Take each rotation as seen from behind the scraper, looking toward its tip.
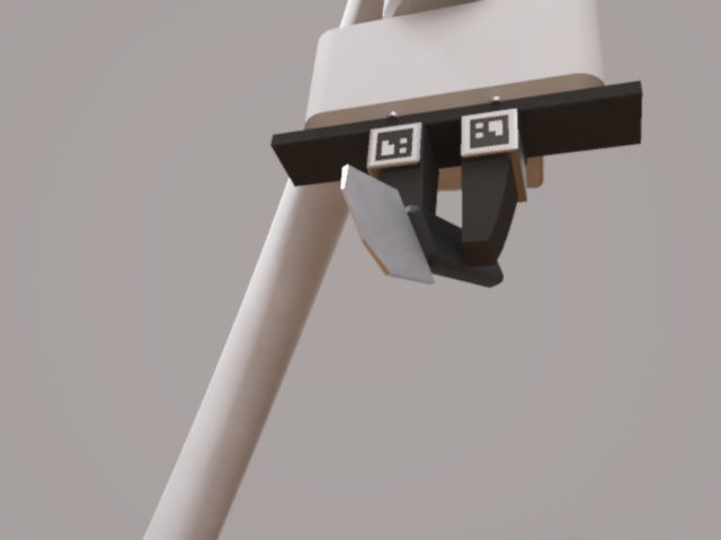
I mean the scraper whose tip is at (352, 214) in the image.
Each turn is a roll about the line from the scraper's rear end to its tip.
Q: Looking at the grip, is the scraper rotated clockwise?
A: yes
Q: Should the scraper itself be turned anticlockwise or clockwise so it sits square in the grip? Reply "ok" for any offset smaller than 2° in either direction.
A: anticlockwise
